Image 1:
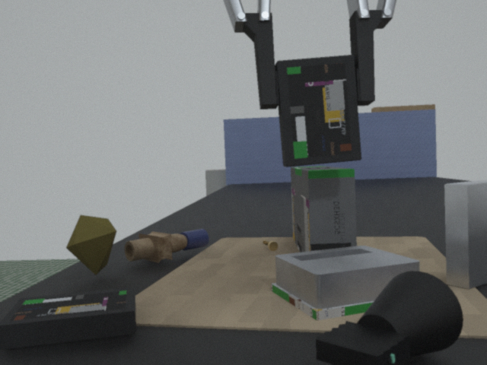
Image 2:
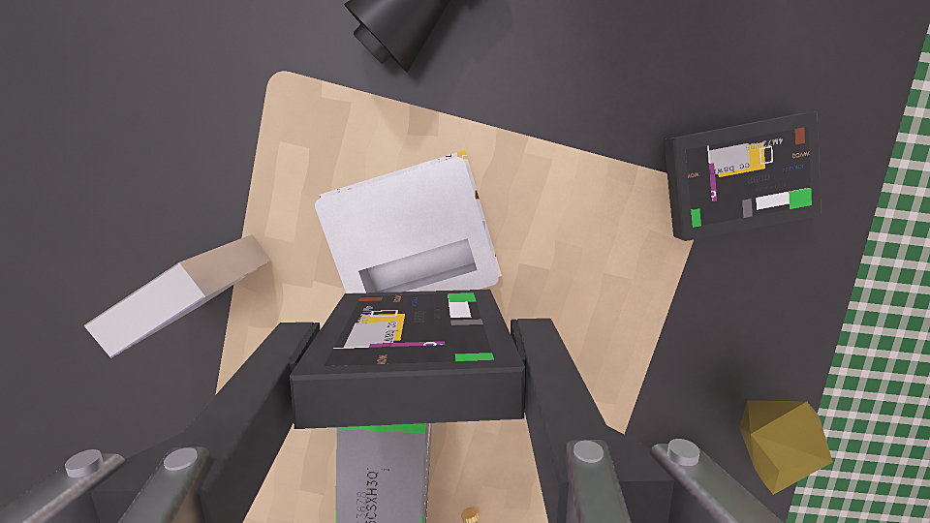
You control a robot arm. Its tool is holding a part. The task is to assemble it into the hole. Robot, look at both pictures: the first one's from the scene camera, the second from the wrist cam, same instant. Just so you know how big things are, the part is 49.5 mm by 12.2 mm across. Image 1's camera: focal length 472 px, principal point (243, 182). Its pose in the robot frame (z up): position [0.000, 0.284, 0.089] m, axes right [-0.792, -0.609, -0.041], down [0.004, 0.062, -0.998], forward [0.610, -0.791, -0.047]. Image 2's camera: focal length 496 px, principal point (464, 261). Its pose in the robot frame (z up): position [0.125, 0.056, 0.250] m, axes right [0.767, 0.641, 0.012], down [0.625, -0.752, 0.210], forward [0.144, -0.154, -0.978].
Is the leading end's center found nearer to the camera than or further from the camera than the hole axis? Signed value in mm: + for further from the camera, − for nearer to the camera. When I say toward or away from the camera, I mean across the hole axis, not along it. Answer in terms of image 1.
-2.0
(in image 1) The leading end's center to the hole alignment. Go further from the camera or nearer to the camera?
further
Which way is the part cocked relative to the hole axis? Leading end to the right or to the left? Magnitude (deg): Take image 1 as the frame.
right, 3 degrees
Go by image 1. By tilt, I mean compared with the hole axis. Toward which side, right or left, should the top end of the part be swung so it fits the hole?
right
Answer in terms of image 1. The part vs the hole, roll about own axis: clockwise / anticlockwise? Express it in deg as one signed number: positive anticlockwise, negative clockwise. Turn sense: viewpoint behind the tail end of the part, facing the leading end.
-16
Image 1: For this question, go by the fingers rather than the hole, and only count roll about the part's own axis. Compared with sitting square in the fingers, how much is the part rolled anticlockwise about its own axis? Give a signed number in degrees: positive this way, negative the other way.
0
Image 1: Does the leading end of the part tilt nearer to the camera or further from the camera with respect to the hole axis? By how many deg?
further, 1 degree
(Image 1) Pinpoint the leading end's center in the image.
(321, 163)
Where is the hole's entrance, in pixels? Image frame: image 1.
(332, 254)
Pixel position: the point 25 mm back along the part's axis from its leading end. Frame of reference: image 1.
(318, 125)
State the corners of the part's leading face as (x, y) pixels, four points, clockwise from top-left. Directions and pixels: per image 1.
(284, 166), (355, 160), (360, 160), (286, 167)
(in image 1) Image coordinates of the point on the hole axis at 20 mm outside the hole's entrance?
(331, 224)
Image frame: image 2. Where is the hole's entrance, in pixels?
(417, 270)
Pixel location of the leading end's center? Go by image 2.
(418, 307)
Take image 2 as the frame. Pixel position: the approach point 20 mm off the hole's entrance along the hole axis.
(414, 281)
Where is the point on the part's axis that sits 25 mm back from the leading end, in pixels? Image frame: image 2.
(416, 332)
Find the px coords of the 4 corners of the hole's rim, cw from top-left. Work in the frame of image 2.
(358, 270), (467, 238), (477, 270), (369, 302)
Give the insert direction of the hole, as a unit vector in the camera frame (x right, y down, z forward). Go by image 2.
[-0.01, -0.21, 0.98]
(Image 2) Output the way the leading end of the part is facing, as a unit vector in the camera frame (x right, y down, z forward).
[-0.06, -0.20, 0.98]
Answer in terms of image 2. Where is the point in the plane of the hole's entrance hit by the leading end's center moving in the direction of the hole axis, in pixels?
(428, 268)
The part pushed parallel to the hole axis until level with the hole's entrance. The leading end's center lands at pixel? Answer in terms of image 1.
(324, 255)
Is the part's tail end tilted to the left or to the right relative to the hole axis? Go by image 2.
right
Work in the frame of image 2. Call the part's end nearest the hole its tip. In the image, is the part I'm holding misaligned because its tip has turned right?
No
